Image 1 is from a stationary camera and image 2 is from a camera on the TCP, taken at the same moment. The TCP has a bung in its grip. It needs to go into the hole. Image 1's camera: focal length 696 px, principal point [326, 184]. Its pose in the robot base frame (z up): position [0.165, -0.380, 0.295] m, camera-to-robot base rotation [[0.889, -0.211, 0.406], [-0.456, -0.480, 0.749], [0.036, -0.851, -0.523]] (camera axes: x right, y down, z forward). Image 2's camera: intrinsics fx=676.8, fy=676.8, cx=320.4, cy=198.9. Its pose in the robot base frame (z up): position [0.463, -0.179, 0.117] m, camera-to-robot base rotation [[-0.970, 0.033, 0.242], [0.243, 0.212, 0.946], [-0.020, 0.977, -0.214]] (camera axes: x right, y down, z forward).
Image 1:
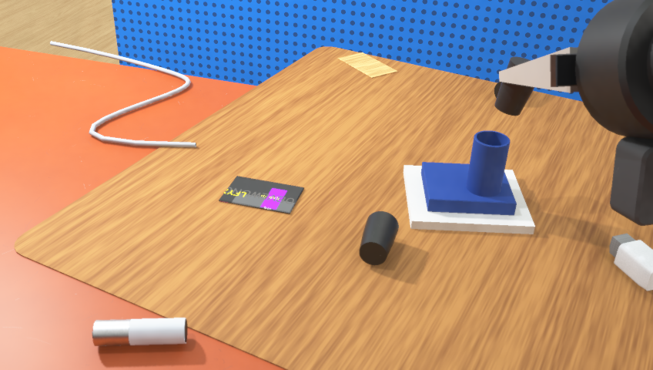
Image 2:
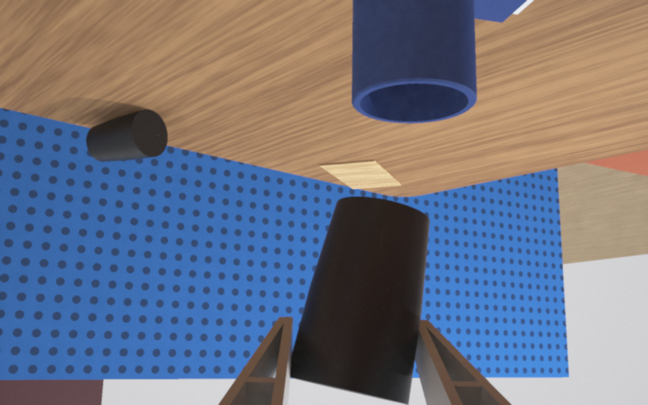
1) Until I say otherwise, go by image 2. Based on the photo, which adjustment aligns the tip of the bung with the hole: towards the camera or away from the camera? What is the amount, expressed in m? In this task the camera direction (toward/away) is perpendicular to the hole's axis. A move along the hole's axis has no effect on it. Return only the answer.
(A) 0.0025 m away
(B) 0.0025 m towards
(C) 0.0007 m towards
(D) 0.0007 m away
A

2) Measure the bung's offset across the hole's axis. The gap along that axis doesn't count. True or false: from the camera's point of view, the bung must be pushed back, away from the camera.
True

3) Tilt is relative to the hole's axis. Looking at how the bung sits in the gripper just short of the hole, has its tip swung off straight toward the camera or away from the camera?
Its tip has swung 5° away from the camera.

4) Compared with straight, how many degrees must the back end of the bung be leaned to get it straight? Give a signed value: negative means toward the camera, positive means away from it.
+5°

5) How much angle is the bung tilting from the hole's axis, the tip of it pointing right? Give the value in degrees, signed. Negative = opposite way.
11

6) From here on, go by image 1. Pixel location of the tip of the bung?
[507, 109]

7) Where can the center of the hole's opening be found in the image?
[492, 138]

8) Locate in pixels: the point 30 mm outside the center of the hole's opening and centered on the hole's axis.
[499, 99]

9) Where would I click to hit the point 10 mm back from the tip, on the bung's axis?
[512, 96]

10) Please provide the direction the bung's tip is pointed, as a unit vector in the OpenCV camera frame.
[-0.24, 0.82, 0.52]

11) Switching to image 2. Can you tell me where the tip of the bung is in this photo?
[382, 212]

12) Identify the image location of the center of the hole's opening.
[413, 103]

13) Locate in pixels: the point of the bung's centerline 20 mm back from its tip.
[362, 313]

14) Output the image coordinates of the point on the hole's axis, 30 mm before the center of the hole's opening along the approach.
[415, 249]

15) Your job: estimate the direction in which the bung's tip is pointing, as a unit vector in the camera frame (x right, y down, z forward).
[0.22, -0.94, 0.27]

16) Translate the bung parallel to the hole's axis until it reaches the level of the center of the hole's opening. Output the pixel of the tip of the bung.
[382, 100]

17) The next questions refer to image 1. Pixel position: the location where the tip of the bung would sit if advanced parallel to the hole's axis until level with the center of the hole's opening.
[501, 138]
